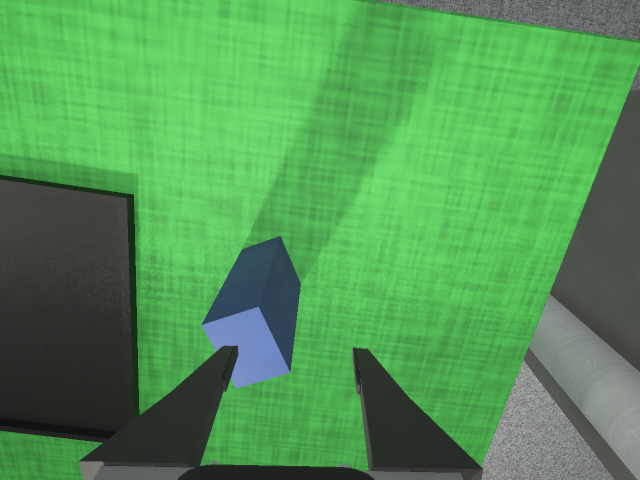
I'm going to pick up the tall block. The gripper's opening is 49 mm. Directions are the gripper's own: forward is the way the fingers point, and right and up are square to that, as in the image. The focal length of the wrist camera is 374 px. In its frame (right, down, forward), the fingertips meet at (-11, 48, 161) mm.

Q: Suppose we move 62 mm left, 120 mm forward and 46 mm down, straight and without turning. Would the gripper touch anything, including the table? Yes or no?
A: Yes

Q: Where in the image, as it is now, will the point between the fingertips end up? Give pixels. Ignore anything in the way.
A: (226, 301)
